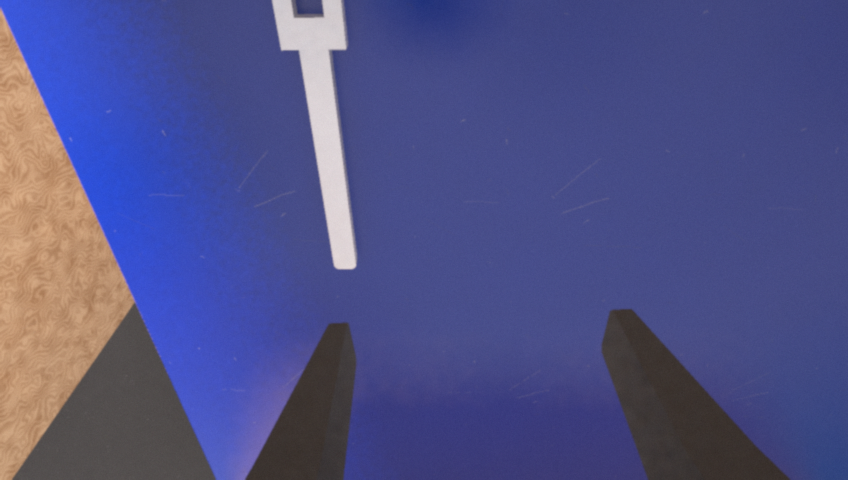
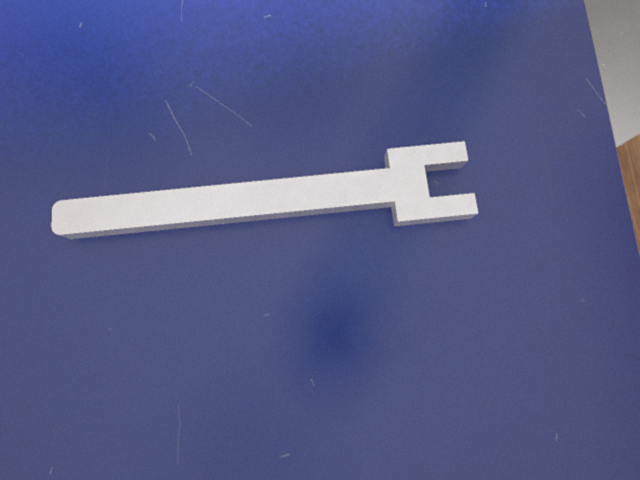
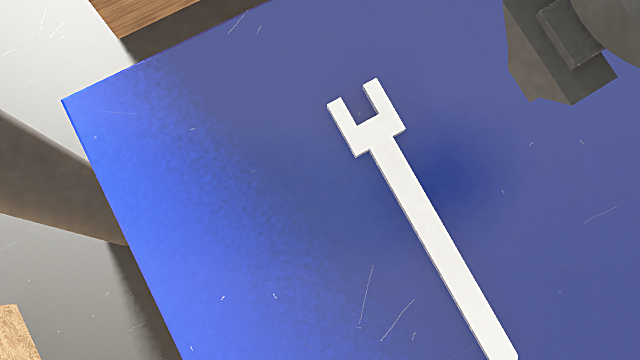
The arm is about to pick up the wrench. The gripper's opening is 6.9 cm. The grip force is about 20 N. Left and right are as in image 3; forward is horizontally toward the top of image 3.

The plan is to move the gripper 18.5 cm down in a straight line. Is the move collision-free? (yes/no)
yes
